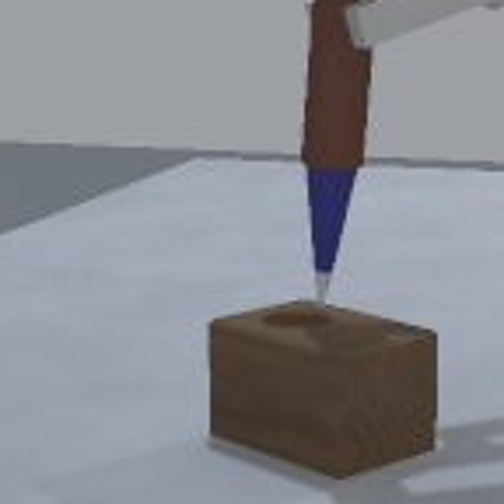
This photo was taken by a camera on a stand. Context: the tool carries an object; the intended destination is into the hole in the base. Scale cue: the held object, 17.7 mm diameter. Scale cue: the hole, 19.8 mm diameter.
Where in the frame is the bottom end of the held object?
(320, 305)
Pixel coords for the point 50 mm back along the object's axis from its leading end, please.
(334, 131)
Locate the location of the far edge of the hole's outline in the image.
(294, 309)
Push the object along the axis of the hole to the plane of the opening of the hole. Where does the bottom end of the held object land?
(320, 316)
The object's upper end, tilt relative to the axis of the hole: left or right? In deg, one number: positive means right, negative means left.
4
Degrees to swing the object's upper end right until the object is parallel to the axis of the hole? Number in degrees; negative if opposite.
-4
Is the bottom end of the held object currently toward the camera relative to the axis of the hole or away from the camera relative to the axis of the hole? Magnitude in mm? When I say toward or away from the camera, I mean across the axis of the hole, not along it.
Unclear from this view: probably between 12 mm toward and 5 mm away. A closer look or another angle would help.
